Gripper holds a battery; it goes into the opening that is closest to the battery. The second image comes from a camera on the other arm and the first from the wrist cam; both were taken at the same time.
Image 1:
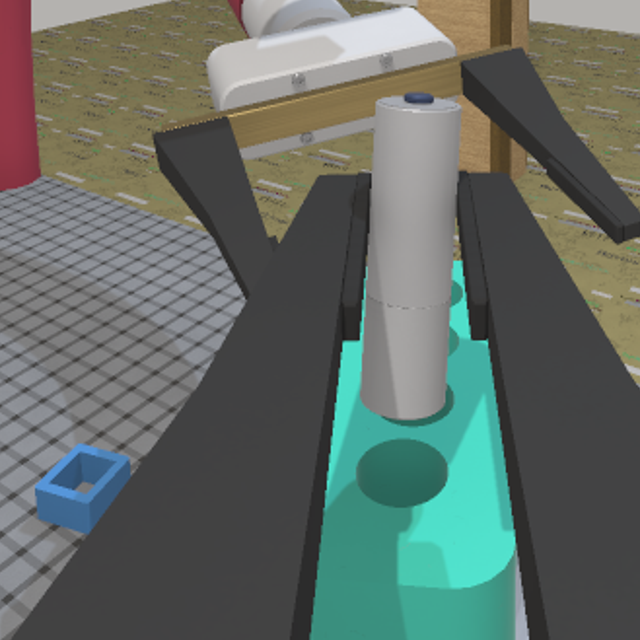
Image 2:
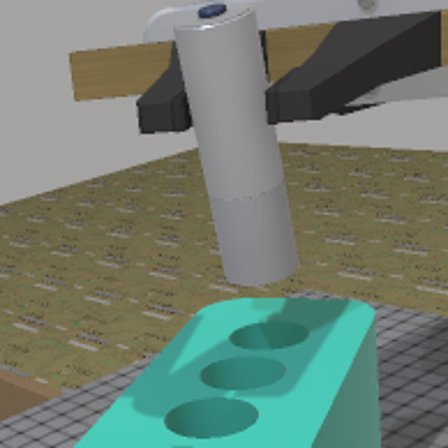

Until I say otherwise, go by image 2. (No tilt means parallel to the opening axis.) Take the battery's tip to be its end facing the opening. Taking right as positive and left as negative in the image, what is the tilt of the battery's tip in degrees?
5°
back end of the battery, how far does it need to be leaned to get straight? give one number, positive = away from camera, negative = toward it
+9°
